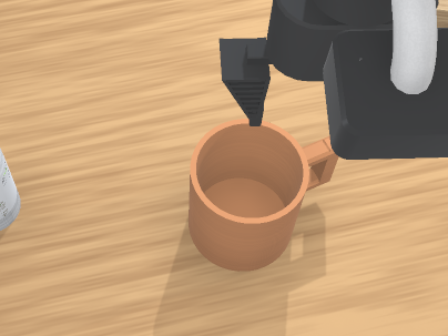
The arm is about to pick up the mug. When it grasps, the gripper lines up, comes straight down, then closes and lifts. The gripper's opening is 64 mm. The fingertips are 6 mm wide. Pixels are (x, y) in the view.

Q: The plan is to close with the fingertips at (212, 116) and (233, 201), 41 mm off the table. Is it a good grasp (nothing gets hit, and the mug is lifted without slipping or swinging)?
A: Yes
